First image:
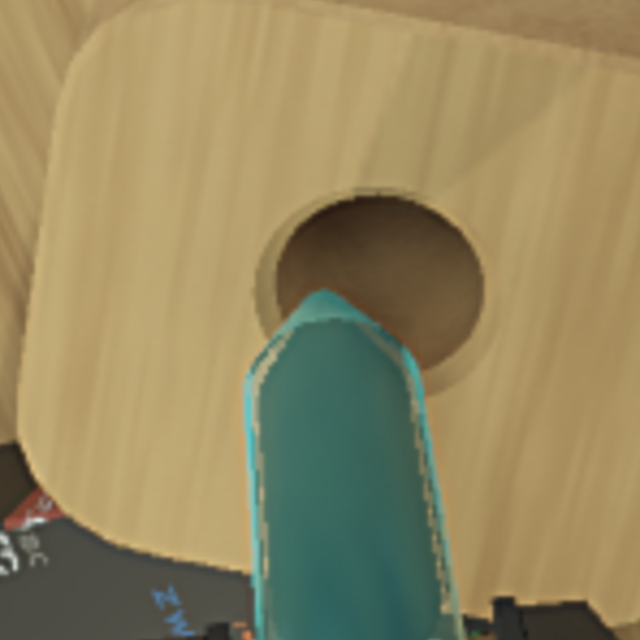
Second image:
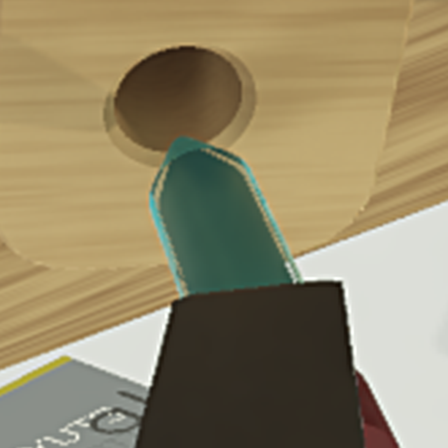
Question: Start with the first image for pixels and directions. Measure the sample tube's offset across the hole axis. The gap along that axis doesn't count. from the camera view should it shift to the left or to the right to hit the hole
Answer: to the right

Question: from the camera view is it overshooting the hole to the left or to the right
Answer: to the left

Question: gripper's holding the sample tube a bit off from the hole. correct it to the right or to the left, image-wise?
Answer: to the right

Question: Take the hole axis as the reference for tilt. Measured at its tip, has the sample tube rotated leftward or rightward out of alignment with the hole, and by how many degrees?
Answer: Leftward, 7.7°
